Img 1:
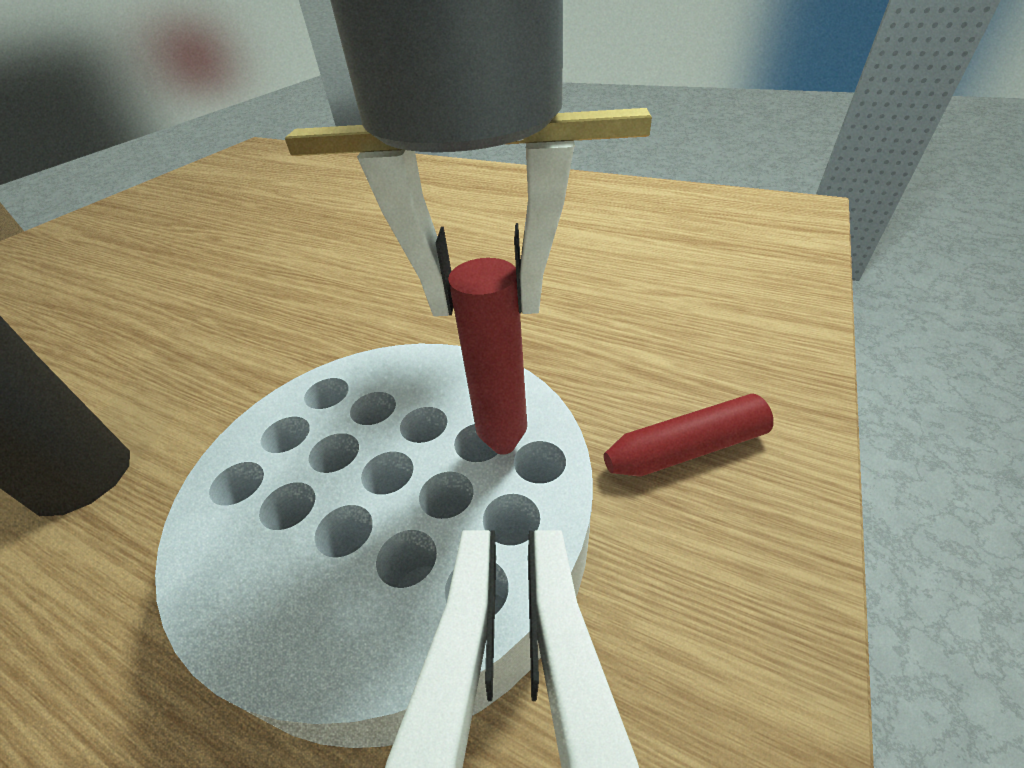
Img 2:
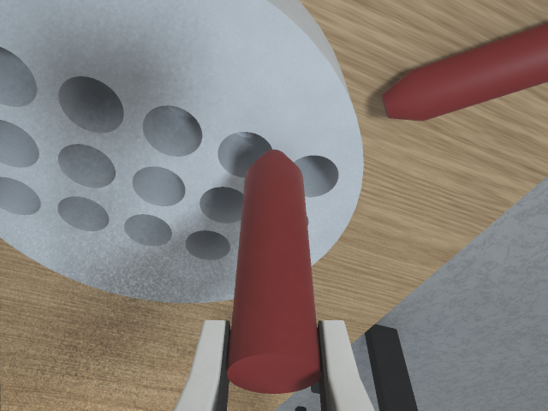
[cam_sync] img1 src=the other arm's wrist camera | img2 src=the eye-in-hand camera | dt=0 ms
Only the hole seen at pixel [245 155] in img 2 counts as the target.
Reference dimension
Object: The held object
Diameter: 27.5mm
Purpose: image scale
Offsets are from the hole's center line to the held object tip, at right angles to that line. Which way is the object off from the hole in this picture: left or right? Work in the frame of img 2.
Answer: right
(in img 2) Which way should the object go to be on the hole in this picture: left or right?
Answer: left
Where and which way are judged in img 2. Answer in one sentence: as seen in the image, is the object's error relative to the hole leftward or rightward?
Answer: Its error is rightward.
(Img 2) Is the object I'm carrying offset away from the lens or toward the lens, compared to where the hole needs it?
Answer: It's offset away from the lens.
